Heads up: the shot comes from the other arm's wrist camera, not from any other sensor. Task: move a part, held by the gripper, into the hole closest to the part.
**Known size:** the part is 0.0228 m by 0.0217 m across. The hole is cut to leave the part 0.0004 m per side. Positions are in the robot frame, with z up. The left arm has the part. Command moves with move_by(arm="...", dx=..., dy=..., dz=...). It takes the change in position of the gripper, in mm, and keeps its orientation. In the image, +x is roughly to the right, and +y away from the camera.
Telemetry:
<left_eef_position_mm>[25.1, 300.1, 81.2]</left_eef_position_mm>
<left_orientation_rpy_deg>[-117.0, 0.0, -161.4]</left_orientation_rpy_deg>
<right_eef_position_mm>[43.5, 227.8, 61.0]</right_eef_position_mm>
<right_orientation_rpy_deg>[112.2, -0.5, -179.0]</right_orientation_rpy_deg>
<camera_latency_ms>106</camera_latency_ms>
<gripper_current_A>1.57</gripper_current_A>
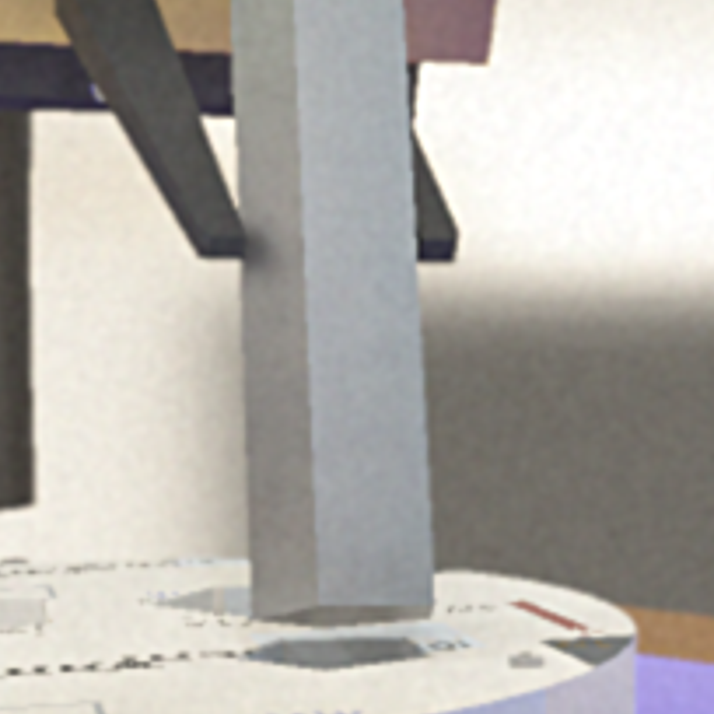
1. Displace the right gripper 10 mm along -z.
move_by(arm="right", dx=0.0, dy=0.0, dz=-10.0)
